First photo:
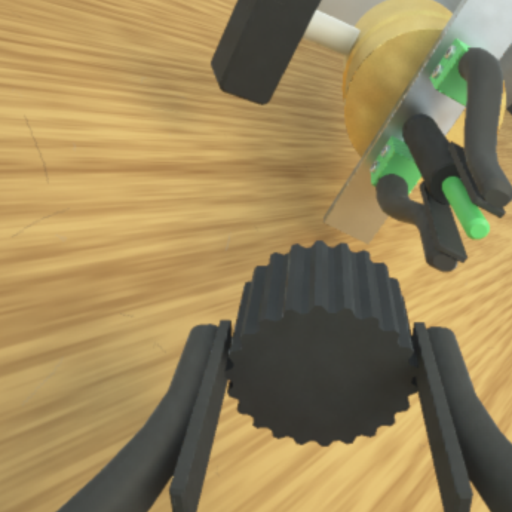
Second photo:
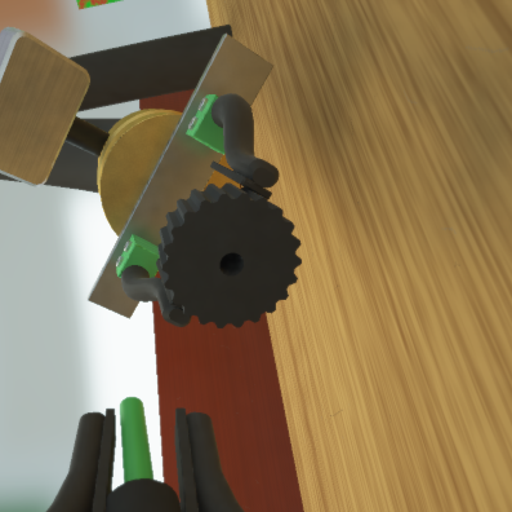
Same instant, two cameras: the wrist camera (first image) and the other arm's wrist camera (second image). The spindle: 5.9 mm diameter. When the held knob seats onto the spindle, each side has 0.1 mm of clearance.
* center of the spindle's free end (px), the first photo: [478, 231]
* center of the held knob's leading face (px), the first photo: [322, 309]
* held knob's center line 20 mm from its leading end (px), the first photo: [321, 380]
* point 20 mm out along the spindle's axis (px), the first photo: [504, 274]
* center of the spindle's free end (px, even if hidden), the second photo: [131, 404]
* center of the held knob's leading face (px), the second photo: [231, 264]
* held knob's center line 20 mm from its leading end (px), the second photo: [218, 245]
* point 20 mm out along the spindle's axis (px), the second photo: [126, 361]
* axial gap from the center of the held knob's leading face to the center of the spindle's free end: 18.1 mm
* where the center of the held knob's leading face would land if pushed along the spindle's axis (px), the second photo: [253, 291]
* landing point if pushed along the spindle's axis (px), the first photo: [322, 267]
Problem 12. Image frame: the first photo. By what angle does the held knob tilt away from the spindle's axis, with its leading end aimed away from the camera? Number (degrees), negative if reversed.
-4
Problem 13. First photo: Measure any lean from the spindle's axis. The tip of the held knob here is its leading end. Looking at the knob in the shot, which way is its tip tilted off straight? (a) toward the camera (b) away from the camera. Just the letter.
a
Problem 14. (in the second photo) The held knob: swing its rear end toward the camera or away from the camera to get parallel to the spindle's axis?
toward
